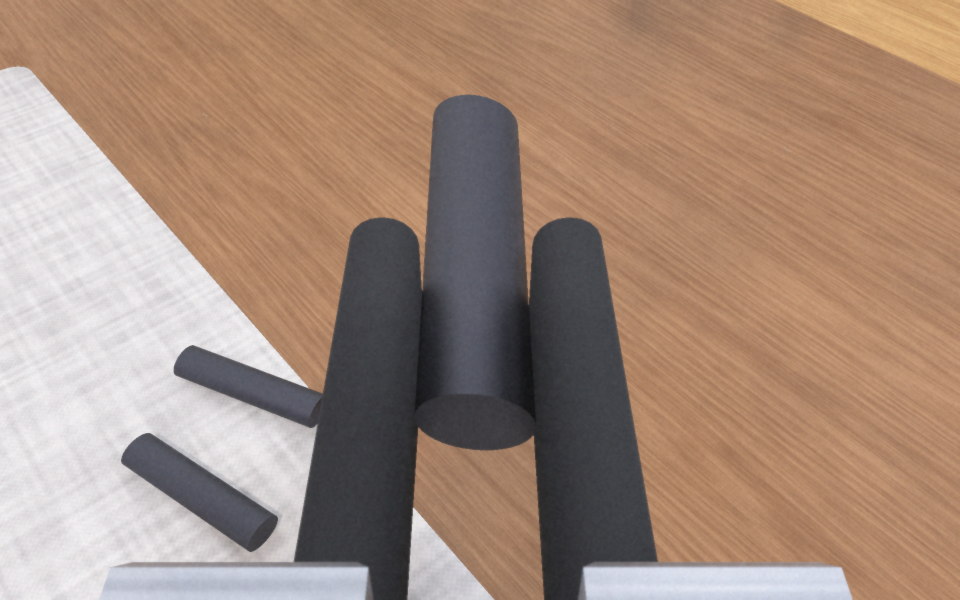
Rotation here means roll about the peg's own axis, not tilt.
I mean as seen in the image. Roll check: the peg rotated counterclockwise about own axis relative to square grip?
no

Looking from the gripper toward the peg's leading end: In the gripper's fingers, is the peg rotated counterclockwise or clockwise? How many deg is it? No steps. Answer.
clockwise, 18 degrees

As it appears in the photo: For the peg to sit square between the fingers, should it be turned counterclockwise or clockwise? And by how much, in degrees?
counterclockwise, 18 degrees

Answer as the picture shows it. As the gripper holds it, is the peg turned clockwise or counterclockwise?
clockwise
